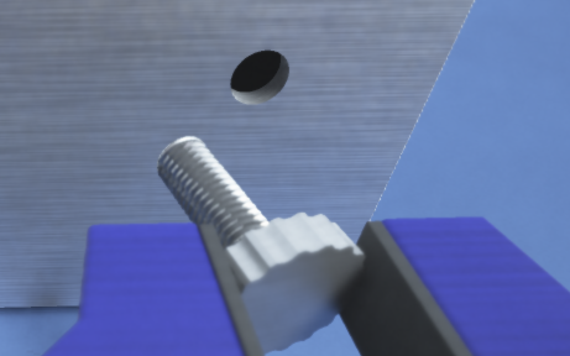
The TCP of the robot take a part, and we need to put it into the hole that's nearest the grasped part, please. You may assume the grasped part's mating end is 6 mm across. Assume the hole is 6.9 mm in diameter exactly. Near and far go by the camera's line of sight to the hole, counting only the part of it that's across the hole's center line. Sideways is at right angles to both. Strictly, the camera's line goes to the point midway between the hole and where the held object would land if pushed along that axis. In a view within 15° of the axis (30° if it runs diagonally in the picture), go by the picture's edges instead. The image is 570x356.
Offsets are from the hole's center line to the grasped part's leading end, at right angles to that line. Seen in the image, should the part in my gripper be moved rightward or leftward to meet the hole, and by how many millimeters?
Rightward, 11 mm
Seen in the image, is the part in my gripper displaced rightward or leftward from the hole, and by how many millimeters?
Leftward, 11 mm
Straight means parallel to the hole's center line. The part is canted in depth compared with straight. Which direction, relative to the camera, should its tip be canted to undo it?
Away from the camera
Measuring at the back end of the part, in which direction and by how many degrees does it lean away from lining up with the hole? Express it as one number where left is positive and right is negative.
-10.0°
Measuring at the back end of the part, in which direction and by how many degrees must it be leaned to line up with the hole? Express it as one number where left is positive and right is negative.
+10.0°
